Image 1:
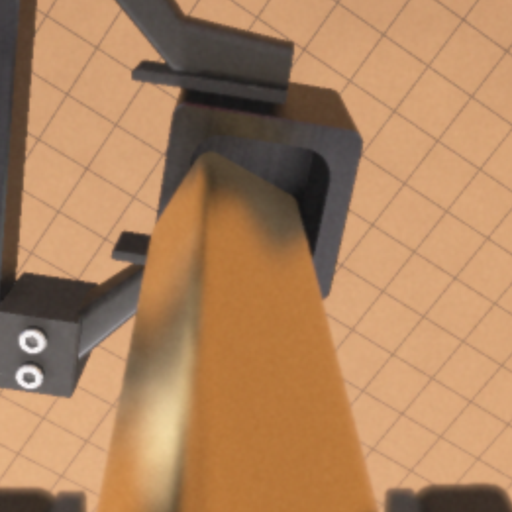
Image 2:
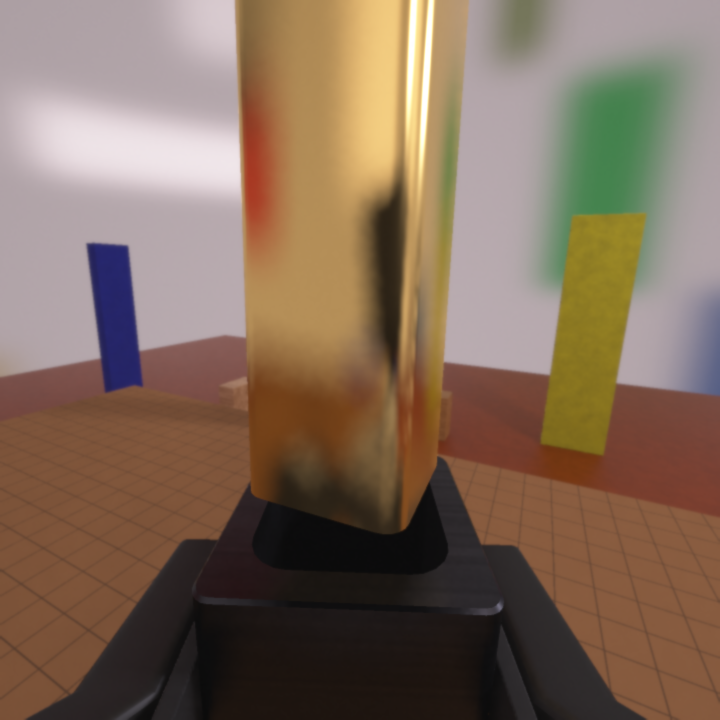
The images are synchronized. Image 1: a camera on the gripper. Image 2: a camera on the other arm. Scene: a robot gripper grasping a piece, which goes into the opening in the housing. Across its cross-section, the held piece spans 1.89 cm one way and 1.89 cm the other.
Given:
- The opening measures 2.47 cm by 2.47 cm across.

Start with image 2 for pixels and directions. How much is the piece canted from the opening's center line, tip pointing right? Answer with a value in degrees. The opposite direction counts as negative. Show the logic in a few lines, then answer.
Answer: Tip at [350, 473]
30 mm back along its center line: [356, 226]
If it were straight, that would be at [356, 225]
The difference has a component of 0.4 px left
At about 9.05 px/mm, that's 0.4 / 9.05 = 0.0 mm
Its tail end leans asin(0.0 / 30) = 0° that way
Answer: 0

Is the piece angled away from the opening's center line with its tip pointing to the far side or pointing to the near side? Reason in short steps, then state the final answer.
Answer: If it were straight, the piece would be seen about 60° from end-on
It's seen about 61° from end-on
Its tail end leans 61 - 60 = 1° to the far side, so its tip points to the near side
Answer: Near side

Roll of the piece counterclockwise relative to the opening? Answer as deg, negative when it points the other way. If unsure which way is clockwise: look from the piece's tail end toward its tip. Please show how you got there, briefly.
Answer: Across its tip, its midline runs from [287, 458] to [424, 491]
Matched to the opening, that would run from [276, 471] to [425, 476]
So it's rolled about 22° clockwise
Answer: -22

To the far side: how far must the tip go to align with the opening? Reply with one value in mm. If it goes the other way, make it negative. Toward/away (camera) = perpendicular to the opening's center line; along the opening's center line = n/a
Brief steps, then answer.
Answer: Image 2: tip at [350, 473], opening at [352, 505]
Image 1: tip at [224, 220], opening at [254, 207]
Let g be the gap along the axis, d the offset away from image 2's camera, and s the offset to the right in image 2
s ≈ -0.3 mm
In image 2 it looks 3.8 mm out along the axis: 0.82 g + 0.57 d = 3.8
In image 1 it looks -5.0 mm across the axis (right is positive): 0.98 d - 0.19 s = -5.0
Solving: g = 8.2 mm, d = -5.2 mm
Answer: +5.2
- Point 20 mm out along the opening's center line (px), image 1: [256, 258]
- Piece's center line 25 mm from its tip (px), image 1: [226, 296]
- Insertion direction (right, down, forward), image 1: [-0.03, -0.27, 0.96]
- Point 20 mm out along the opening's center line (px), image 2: [355, 373]
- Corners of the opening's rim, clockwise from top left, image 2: [285, 460], [424, 465], [457, 576], [239, 568]
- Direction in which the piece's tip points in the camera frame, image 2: [-0.02, 0.98, 0.19]
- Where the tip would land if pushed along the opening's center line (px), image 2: [349, 529]
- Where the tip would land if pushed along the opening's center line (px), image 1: [225, 201]

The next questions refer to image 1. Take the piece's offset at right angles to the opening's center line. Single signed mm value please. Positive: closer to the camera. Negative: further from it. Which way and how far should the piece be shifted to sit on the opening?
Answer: -1.0

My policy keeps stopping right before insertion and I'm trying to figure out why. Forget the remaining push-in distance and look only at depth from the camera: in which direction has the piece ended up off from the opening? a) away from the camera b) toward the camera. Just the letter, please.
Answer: b
